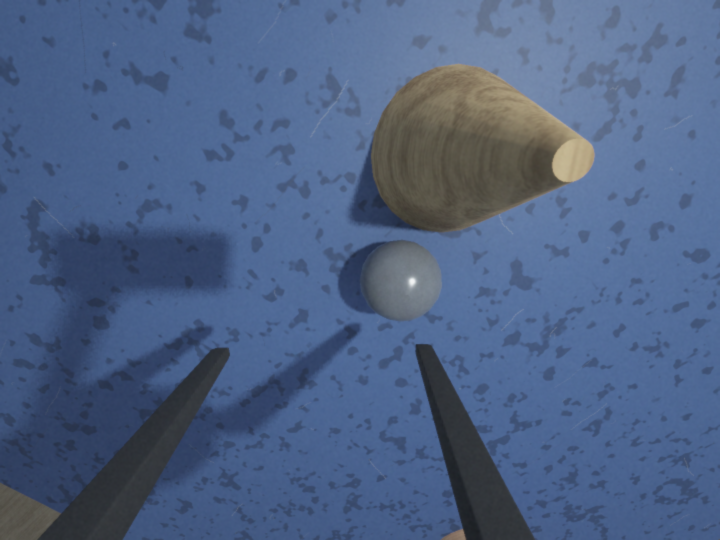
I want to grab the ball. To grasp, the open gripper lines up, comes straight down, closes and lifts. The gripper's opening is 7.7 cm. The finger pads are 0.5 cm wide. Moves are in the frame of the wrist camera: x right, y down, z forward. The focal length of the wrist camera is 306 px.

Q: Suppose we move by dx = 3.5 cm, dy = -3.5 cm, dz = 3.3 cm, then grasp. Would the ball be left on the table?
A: No
